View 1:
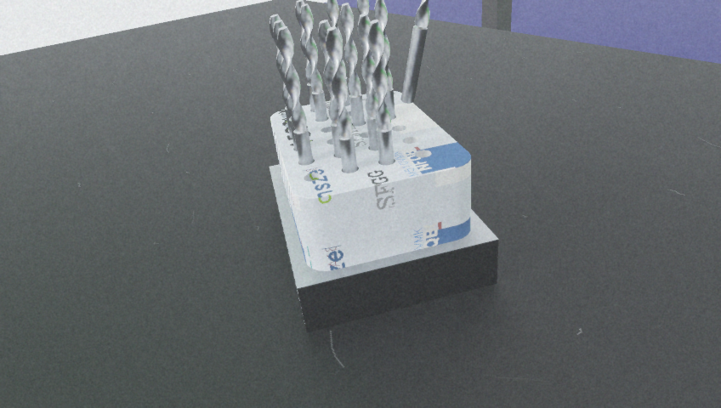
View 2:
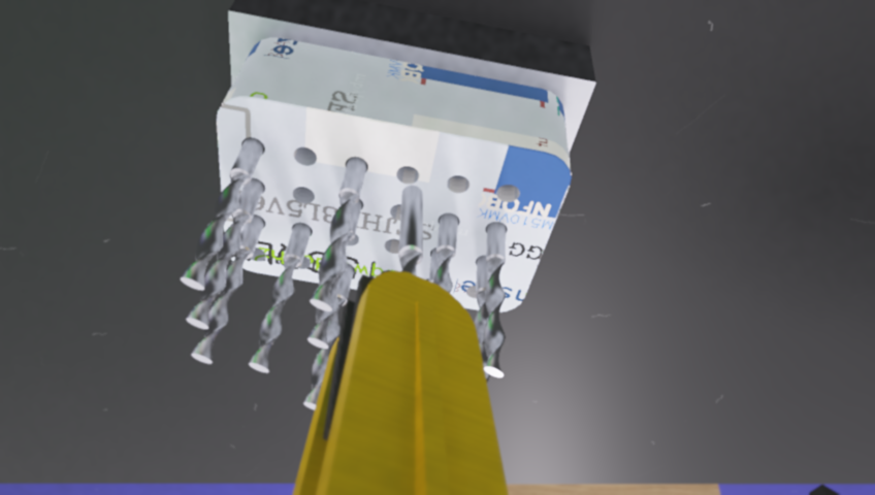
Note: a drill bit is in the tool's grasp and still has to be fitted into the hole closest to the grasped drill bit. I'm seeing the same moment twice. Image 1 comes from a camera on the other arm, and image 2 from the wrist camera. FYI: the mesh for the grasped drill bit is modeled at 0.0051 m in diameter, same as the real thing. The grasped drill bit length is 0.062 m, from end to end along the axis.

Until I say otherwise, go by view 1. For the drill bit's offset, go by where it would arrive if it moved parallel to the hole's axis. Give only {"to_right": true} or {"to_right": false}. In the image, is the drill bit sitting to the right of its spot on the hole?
{"to_right": true}
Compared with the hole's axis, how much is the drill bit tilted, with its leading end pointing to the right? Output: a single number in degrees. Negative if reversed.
-13.3
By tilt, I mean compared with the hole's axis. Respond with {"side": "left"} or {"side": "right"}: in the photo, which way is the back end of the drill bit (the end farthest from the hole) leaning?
{"side": "right"}
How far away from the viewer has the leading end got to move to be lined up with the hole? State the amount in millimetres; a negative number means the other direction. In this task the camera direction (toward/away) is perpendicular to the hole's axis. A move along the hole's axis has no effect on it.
0.7
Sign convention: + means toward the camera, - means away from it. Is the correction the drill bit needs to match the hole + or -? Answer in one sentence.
The correction is -.
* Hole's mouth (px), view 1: [399, 128]
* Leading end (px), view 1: [407, 101]
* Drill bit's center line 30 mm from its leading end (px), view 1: [421, 20]
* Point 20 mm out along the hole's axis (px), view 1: [395, 78]
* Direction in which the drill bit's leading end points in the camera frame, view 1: [-0.12, 0.86, 0.50]
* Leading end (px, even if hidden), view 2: [412, 193]
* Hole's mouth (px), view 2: [407, 175]
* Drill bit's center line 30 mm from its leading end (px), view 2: [410, 262]
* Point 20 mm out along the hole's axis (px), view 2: [398, 228]
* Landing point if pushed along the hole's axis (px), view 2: [416, 166]
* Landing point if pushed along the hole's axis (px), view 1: [408, 128]
